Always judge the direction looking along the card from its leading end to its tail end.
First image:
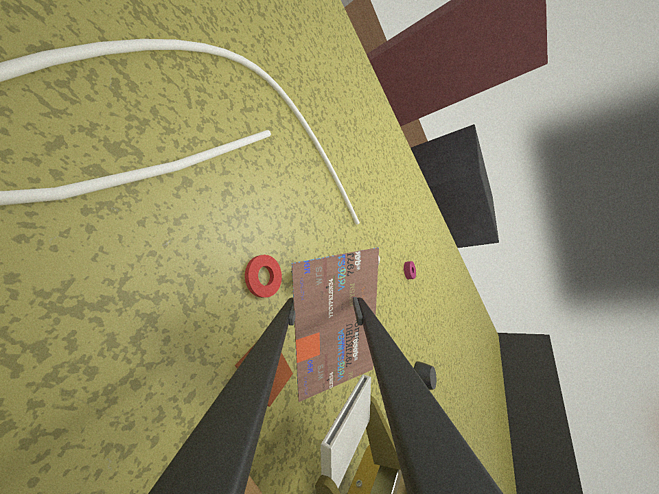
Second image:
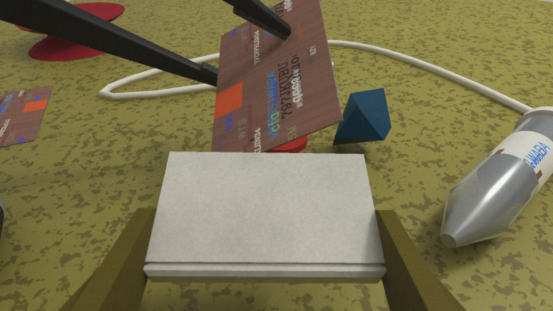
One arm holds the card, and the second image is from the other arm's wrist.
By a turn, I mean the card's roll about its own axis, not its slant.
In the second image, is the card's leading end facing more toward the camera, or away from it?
Toward
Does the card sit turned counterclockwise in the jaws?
No
